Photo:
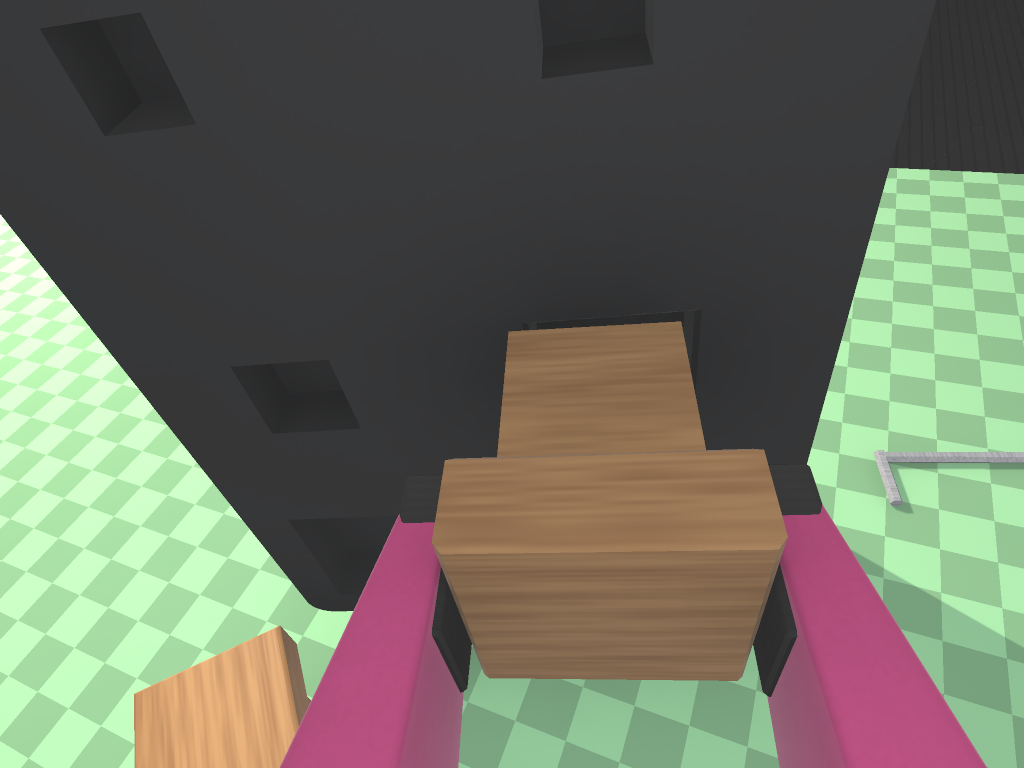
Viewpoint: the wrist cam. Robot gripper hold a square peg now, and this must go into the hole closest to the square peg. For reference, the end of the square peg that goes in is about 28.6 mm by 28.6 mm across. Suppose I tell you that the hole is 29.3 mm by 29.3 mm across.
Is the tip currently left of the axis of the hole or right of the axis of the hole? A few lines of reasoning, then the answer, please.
Tip at (596, 386), hole at (613, 379)
Gap along the axis ≈ 5.8 mm
Pushed straight in, it lands at (595, 364)
Its miss has a component of 17.2 px left
Scale that way ≈ 5.3 px/mm
Offset = 17.2 / 5.3 = 3.2 mm
Final answer: Left

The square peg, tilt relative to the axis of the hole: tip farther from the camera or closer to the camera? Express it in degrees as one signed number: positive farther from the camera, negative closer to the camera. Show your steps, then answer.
If it were straight, the square peg would be seen about 46° from end-on
It's seen about 46° from end-on
Its rear end leans 46 - 46 = 0°
Final answer: 0

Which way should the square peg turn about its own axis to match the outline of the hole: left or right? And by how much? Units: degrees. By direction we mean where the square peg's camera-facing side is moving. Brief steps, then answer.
Across its tip, its midline runs from (518, 389) to (676, 382)
Matched to the hole, that would run from (518, 391) to (676, 381)
So it's rolled about 1° right
Final answer: Left, 1 degree

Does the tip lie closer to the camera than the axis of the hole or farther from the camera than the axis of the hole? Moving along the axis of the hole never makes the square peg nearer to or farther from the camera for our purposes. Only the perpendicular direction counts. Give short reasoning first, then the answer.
Tip at (596, 386), hole at (613, 379)
Gap along the axis ≈ 5.8 mm
Pushed straight in, it lands at (595, 364)
Its miss has a component of 15.6 px closer to the camera
Scale that way ≈ 3.74 px/mm
Offset = 15.6 / 3.74 = 4.2 mm
Final answer: Closer
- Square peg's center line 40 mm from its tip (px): (606, 591)
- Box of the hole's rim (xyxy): [528, 314, 695, 432]
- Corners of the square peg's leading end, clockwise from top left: (508, 331), (681, 321), (672, 434), (526, 439)
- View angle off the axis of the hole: 45 degrees
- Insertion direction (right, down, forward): [0.06, -0.71, 0.70]
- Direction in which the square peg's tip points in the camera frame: [0.06, -0.71, 0.70]
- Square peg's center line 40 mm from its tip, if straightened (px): (606, 591)
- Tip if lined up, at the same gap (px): (614, 400)
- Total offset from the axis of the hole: 5.3 mm
